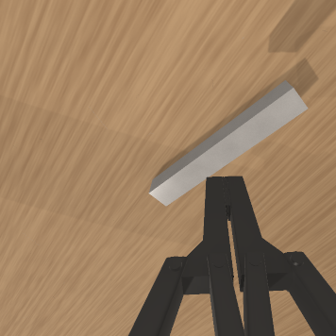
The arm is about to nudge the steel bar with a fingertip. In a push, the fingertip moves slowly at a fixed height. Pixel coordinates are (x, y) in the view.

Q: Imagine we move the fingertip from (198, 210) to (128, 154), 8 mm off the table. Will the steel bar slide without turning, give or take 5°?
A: No

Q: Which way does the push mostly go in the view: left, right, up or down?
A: left
